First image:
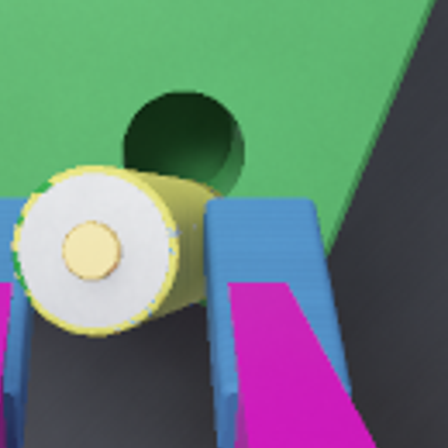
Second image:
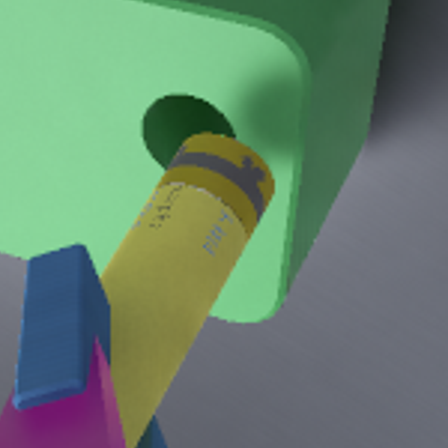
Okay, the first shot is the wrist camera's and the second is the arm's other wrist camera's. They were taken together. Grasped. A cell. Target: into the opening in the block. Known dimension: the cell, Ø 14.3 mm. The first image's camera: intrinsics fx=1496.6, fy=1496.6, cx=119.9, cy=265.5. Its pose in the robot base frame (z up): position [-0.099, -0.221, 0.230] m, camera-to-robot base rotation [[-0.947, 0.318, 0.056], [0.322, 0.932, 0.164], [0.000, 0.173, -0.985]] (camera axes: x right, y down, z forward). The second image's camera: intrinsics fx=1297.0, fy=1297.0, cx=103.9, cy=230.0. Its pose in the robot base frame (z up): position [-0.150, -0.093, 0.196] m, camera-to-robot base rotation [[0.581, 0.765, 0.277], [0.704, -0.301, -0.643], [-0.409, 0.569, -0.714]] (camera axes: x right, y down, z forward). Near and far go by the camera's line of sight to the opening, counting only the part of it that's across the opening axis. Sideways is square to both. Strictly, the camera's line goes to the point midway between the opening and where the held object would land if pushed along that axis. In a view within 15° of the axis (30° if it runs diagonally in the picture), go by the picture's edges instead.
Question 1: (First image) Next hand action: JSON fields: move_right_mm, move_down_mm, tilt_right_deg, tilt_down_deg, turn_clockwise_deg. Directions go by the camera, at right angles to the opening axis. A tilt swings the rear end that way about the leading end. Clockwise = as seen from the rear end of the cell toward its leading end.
{"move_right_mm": 0.4, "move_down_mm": -9.5, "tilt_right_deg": 11, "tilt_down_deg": 8, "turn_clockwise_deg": 0}
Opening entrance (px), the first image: [183, 152]
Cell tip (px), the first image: [182, 241]
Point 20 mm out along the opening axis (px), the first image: [191, 170]
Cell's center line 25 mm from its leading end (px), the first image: [145, 245]
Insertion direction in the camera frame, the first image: [0.00, -0.17, 0.98]
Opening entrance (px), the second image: [188, 138]
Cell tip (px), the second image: [227, 170]
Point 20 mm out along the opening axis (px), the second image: [134, 216]
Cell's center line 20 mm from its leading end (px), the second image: [164, 277]
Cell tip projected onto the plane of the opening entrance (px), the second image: [249, 136]
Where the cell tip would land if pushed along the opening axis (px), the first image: [179, 230]
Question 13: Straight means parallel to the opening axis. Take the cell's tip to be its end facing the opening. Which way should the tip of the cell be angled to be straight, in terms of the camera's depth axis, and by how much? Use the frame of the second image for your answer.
Away from the camera, 13°
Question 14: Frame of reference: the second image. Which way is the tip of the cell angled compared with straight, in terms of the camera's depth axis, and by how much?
Toward the camera, 13°
